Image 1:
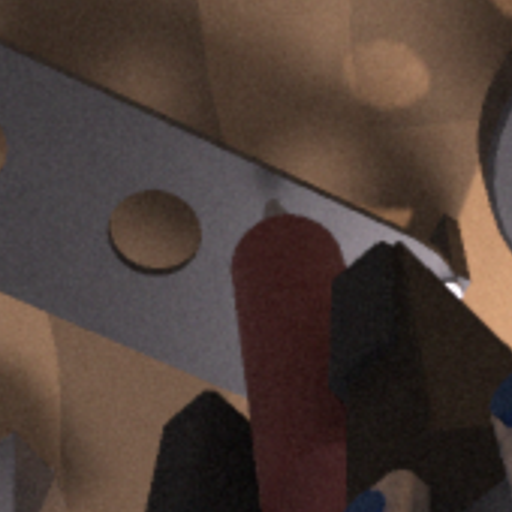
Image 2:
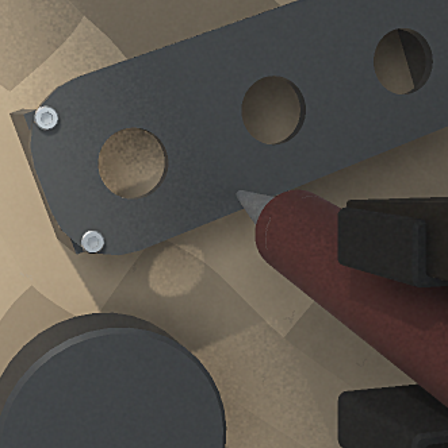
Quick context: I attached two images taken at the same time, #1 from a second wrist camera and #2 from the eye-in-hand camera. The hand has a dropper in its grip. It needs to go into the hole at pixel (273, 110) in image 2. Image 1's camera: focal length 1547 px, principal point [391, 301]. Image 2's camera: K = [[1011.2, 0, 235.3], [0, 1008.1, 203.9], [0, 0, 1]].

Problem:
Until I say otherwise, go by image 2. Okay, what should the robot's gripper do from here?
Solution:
Tilt the dropper's back end 8 degrees up in the image, pivoting on its tip. Move the dropper 18.6 mm up in the image and 6.1 mm away from the camera. Then push it straight in.
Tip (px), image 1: [272, 205]
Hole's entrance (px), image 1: [154, 233]
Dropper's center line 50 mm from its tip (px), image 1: [299, 319]
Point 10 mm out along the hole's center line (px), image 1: [148, 259]
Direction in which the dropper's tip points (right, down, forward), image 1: [-0.14, -0.34, 0.93]
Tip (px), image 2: [240, 194]
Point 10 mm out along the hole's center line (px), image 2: [291, 110]
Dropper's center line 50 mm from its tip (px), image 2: [339, 260]
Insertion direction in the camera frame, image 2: [-0.32, -0.09, 0.94]
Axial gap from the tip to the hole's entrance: 3.2 mm
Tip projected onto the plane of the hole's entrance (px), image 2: [235, 193]
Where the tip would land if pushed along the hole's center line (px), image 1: [273, 197]
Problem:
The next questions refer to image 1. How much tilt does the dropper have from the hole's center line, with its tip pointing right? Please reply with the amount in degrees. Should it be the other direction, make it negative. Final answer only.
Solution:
-4
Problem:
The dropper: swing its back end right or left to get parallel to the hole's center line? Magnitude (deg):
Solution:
Left, 4 degrees
